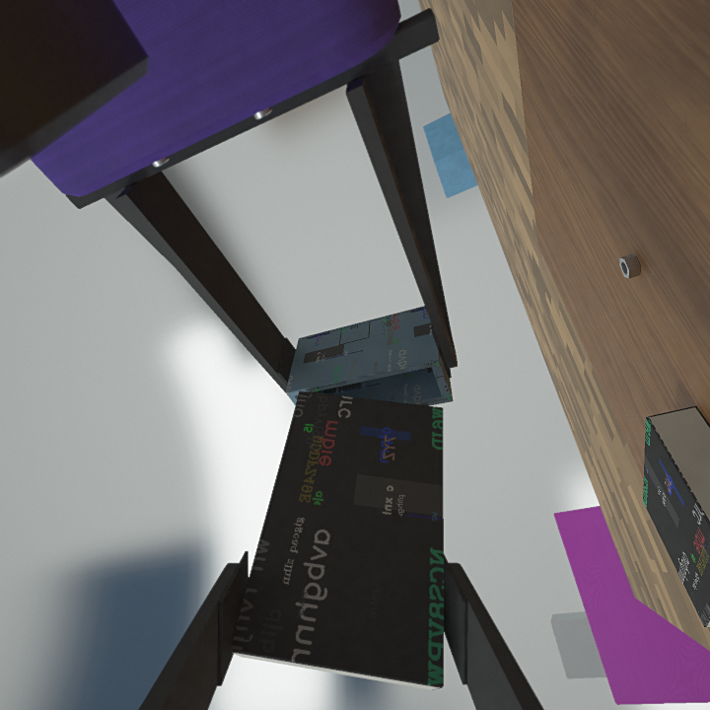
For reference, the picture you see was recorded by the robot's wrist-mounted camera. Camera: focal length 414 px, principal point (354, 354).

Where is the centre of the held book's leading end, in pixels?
(369, 410)
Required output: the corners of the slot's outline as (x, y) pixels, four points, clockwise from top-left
(296, 397), (431, 368), (442, 398), (315, 422)
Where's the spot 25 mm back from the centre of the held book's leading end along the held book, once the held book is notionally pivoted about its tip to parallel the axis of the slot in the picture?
(367, 457)
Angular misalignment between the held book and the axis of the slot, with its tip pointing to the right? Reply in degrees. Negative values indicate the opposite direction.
4.1
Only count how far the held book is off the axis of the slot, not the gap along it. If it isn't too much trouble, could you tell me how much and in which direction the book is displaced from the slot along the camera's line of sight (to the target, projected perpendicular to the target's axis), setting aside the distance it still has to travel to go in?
2.5 mm away from the camera
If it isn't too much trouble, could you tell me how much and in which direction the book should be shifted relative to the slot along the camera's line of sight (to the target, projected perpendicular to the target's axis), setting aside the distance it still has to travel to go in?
2.5 mm toward the camera
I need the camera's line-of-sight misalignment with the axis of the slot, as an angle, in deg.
50.0°
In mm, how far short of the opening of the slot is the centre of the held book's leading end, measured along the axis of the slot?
5.5 mm
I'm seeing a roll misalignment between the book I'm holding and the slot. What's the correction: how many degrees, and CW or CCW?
22.2° CCW
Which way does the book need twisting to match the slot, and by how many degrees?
Counterclockwise, 22.2°
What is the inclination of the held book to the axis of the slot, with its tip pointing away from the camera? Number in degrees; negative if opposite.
-5.6
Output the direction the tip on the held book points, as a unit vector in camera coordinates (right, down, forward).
[0.13, -0.76, 0.64]
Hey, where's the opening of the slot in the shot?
(368, 397)
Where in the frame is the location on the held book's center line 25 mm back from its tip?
(362, 460)
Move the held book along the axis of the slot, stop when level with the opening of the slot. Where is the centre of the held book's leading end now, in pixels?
(370, 401)
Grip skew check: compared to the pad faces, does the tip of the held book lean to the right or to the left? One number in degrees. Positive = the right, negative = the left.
8.0
